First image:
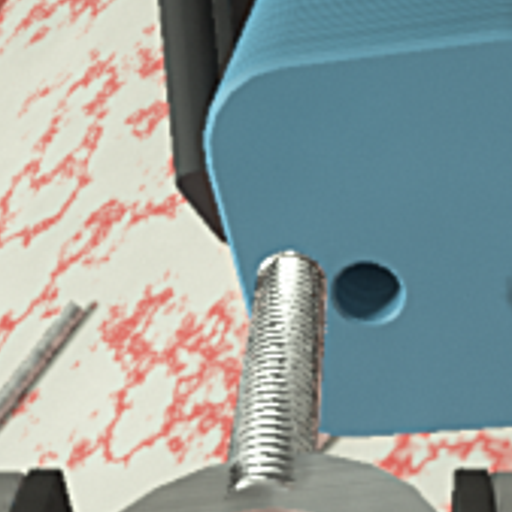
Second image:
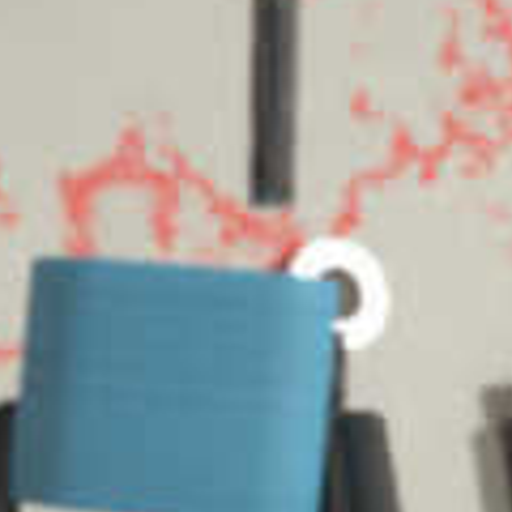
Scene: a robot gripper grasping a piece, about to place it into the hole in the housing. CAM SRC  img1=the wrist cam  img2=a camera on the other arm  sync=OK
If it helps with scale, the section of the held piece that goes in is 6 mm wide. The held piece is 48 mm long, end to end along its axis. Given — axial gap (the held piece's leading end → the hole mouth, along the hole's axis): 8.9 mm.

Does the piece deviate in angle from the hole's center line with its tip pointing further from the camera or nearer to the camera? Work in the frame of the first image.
Further
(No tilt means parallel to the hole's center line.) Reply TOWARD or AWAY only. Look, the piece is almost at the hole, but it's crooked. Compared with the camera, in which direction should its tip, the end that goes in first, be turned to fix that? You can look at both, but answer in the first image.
TOWARD
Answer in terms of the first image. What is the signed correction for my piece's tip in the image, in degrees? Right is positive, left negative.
4°
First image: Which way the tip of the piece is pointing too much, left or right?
It points too much to the left.
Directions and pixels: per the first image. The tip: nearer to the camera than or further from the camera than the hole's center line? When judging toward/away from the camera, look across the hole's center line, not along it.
Nearer
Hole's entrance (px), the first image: (367, 294)
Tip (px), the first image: (292, 282)
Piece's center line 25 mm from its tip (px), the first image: (270, 474)
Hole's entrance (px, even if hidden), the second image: (220, 286)
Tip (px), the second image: (271, 207)
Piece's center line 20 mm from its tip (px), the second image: (274, 32)
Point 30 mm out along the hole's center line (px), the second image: (243, 42)
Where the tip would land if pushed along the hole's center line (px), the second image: (263, 283)
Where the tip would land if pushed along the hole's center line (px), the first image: (305, 227)
